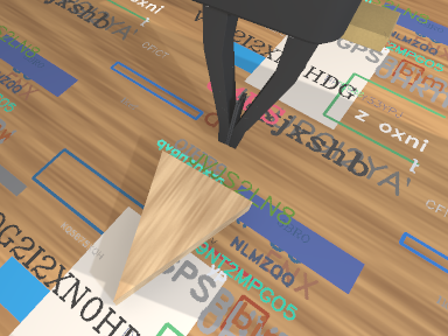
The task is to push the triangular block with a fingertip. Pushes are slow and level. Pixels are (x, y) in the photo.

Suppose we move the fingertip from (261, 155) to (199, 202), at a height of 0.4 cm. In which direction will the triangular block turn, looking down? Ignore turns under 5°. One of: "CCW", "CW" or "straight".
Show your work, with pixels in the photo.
In the photo, it goes mostly left.
The center of mass is at (178, 217).
The push's line passes through the center of mass.
Pushing left, through the center of mass, slides it with almost no turn.
Answer: straight
